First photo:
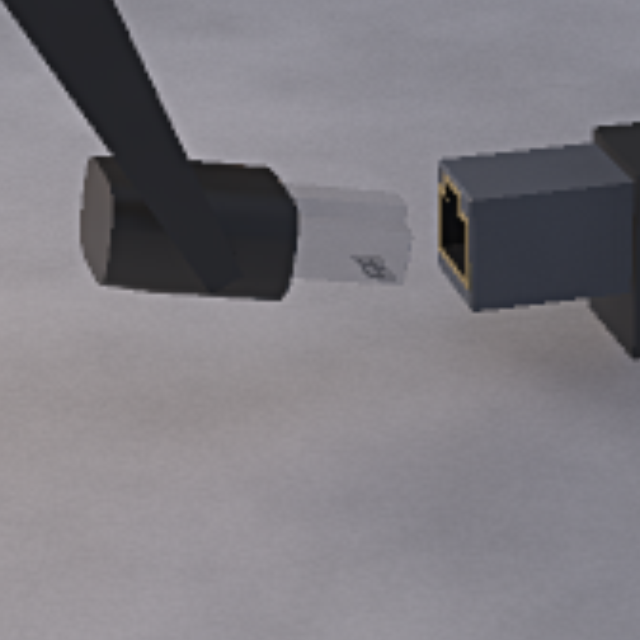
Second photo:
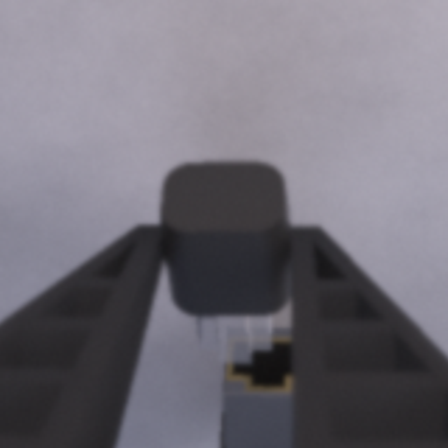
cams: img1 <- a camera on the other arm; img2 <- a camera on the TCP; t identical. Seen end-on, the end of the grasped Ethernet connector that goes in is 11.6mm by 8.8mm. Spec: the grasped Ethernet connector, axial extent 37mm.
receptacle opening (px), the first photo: (453, 235)
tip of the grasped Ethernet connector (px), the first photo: (396, 243)
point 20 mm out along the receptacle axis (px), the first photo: (297, 254)
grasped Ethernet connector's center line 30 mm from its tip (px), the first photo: (155, 224)
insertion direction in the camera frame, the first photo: [0.96, -0.16, 0.21]
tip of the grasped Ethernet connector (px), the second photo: (236, 332)
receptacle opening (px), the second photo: (268, 358)
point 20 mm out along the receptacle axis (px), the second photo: (267, 274)
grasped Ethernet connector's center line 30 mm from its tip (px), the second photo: (226, 225)
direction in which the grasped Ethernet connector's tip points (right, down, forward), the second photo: [0.04, 0.71, 0.70]
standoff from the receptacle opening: 8.7 mm
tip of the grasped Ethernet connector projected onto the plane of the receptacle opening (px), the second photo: (237, 367)
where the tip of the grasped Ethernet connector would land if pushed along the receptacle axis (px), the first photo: (465, 235)

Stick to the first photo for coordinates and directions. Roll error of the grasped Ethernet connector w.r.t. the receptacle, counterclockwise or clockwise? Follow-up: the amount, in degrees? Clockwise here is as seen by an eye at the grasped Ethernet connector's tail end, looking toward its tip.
counterclockwise, 1 degree

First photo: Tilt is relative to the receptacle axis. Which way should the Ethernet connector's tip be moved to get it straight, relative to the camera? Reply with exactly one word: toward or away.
toward

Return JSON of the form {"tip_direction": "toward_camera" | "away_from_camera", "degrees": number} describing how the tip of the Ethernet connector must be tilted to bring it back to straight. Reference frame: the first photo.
{"tip_direction": "toward_camera", "degrees": 5}

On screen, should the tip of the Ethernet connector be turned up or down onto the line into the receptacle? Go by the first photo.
up

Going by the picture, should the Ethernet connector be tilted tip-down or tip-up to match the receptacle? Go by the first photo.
tip-up

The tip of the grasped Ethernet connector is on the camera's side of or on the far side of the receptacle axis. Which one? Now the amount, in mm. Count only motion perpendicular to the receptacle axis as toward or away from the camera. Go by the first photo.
camera's side, 5.6 mm
